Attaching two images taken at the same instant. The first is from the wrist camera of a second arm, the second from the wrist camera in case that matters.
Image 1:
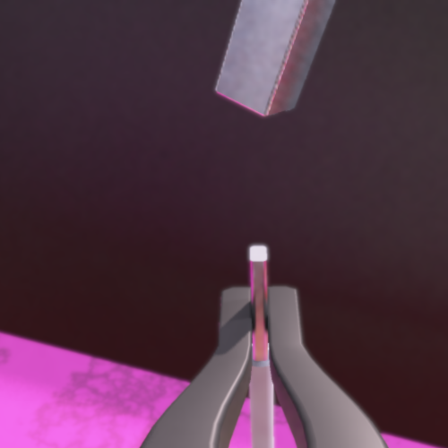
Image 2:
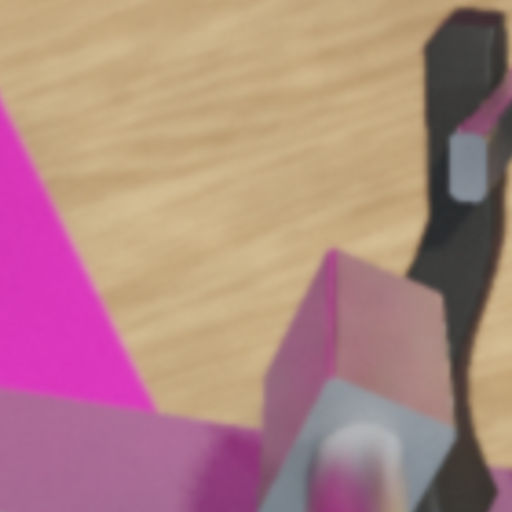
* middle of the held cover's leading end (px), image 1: (256, 100)
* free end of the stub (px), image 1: (258, 253)
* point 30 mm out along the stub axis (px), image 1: (254, 86)
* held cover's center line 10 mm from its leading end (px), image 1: (278, 34)
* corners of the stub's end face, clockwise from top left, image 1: (249, 246), (266, 245), (267, 261), (249, 261)
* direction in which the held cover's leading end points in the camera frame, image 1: [-0.33, 0.80, 0.51]
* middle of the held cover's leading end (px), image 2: (352, 337)
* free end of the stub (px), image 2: (467, 167)
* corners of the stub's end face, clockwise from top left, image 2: (449, 131), (486, 135), (485, 203), (448, 199)
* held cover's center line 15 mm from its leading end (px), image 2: (354, 440)
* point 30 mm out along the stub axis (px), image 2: (341, 322)
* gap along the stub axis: 28 mm
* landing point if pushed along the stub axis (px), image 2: (469, 190)
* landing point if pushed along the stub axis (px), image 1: (259, 258)
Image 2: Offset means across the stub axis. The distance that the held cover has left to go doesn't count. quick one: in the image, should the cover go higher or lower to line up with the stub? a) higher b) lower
a
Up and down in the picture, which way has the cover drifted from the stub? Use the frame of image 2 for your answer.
Down
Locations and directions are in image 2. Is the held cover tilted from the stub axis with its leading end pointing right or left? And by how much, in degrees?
20° left
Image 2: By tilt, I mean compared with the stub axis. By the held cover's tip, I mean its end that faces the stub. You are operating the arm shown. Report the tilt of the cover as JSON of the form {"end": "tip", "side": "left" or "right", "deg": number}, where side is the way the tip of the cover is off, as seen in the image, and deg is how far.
{"end": "tip", "side": "left", "deg": 20}
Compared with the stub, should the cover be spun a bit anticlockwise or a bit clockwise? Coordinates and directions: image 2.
anticlockwise
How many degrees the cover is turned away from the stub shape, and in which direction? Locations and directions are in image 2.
27° clockwise
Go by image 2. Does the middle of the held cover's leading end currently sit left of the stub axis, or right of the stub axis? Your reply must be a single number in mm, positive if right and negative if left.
0
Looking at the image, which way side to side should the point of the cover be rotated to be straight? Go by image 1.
Right
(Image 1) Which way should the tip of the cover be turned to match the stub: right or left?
Right
